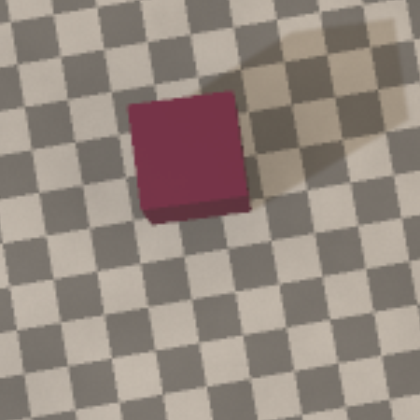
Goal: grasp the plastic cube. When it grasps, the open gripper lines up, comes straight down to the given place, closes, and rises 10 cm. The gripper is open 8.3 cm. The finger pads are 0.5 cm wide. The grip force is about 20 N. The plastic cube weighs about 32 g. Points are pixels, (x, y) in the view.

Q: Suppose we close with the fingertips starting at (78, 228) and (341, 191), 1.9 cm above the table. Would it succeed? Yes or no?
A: Yes
